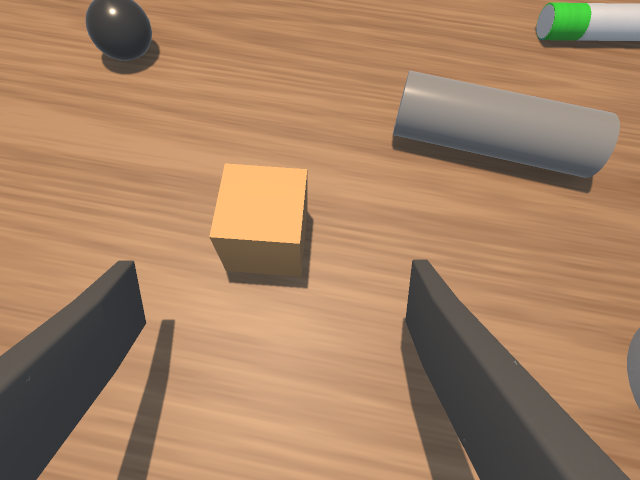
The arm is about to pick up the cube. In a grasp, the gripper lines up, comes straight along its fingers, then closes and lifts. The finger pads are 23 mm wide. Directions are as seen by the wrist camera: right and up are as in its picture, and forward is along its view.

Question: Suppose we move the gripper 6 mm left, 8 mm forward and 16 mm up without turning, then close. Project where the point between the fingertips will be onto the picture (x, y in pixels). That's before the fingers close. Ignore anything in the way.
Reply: [261, 243]

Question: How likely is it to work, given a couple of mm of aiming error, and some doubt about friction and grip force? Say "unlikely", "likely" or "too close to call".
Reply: too close to call

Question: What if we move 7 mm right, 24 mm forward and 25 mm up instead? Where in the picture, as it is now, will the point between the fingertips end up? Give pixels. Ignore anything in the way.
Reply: [301, 217]
